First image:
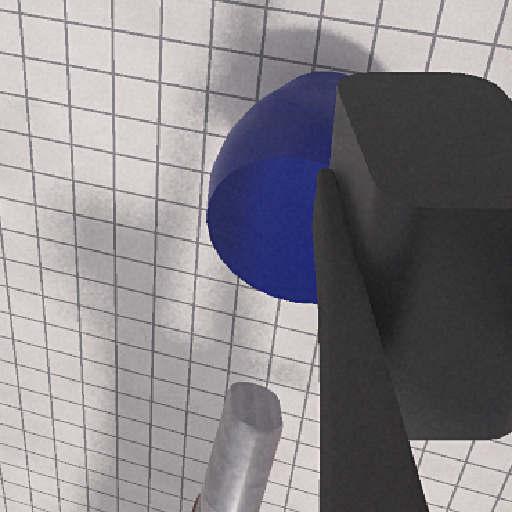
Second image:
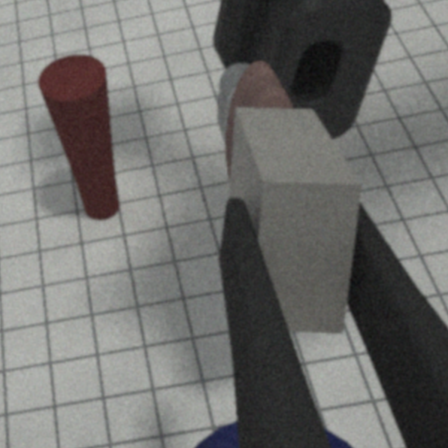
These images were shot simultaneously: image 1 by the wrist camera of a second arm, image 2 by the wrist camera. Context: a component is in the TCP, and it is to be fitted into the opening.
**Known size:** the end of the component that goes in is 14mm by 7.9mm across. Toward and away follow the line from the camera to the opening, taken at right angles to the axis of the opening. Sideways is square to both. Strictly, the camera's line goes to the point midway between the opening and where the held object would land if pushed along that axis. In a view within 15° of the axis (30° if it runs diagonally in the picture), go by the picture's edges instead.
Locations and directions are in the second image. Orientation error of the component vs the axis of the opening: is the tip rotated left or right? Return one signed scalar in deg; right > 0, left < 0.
0

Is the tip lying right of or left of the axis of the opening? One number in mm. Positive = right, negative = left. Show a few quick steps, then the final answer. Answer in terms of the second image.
Tip at (239, 98), opening at (317, 73)
Gap along the axis ≈ 8.9 mm
Pushed straight in, it lands at (225, 72)
Its miss has a component of 78.7 px left
Scale that way ≈ 5.25 px/mm
Offset = 78.7 / 5.25 = 15.0 mm
So: -15.0

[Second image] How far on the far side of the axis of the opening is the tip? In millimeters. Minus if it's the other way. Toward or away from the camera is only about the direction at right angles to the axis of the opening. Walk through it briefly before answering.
The second image: tip at (239, 98), opening at (317, 73)
The first image: tip at (255, 404), opening at (396, 356)
Let g be the gap along the axis, d the offset away from the second image's camera, and s the offset to the right in the second image
s ≈ -15.0 mm
In the second image it looks -3.8 mm out along the axis: 0.66 g + 0.75 d + 0.05 s = -3.8
In the first image it looks 11.0 mm out along the axis: 0.75 g - 0.63 d + 0.21 s = 11.0
Solving: g = 8.9 mm, d = -11.9 mm
So: -11.9

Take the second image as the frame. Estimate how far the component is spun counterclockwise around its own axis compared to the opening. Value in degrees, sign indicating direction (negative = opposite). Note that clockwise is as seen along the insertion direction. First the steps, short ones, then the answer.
Across its tip, its midline runs from (218, 98) to (259, 99)
Matched to the opening, that would run from (218, 96) to (259, 100)
So it's rolled about 4° counterclockwise
So: 4

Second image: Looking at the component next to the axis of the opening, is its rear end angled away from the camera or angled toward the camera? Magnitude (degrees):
Toward, 23 degrees

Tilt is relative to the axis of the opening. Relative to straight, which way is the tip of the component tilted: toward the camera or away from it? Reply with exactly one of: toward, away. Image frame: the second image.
away
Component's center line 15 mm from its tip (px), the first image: (230, 496)
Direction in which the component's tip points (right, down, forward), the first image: [0.24, -0.96, -0.17]
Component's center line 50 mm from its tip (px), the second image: (281, 202)
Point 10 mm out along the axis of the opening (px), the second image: (337, 102)
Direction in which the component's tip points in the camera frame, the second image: [0.10, -0.33, 0.94]
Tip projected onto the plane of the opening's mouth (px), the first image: (258, 357)
